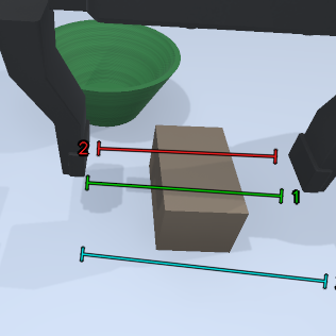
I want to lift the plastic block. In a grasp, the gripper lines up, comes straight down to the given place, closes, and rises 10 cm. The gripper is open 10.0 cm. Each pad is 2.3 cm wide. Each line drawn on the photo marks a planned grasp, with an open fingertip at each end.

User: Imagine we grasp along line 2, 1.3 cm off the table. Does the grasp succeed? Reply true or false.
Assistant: true
